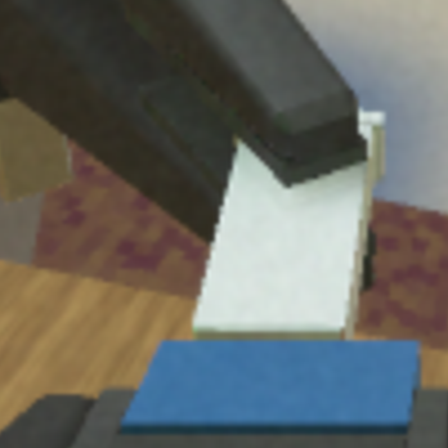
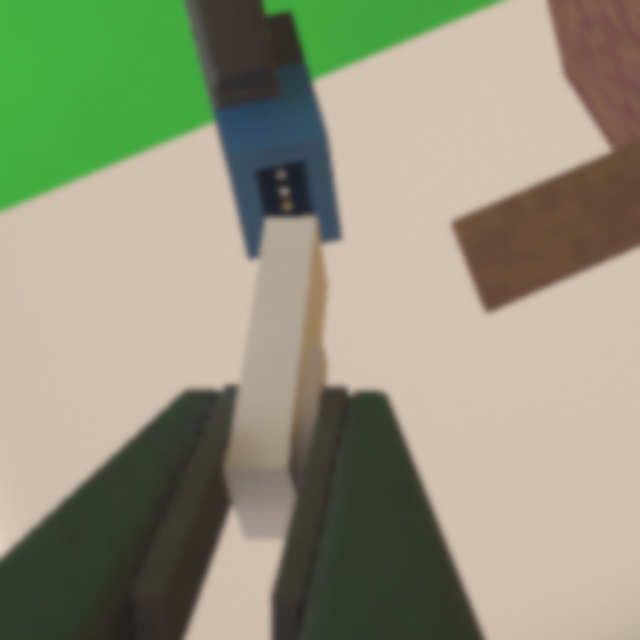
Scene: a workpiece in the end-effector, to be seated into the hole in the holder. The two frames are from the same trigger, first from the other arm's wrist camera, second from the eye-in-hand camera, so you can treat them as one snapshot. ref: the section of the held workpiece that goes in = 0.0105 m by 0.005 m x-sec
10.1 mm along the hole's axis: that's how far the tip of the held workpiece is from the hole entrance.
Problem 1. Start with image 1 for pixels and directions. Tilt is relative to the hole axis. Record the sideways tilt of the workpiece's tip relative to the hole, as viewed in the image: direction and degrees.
Right, 4°
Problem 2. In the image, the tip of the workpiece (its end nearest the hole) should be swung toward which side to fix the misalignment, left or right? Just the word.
left
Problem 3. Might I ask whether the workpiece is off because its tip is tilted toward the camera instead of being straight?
No
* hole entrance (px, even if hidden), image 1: (293, 419)
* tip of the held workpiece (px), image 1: (270, 356)
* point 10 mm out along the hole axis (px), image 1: (310, 358)
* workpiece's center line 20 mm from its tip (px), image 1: (300, 197)
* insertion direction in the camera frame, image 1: [0.00, 0.26, -0.97]
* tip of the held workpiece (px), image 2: (298, 250)
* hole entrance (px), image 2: (286, 200)
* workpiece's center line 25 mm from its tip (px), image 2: (270, 465)
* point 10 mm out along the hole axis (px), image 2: (303, 267)
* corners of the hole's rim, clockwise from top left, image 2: (254, 170), (305, 159), (316, 229), (268, 239)
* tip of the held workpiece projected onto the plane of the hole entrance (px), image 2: (281, 183)
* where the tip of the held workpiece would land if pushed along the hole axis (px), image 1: (250, 416)
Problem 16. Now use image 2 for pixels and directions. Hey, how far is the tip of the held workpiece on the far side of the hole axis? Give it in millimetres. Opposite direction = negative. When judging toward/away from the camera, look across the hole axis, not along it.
-3
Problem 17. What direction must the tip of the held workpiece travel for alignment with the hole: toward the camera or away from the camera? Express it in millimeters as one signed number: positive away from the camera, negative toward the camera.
3
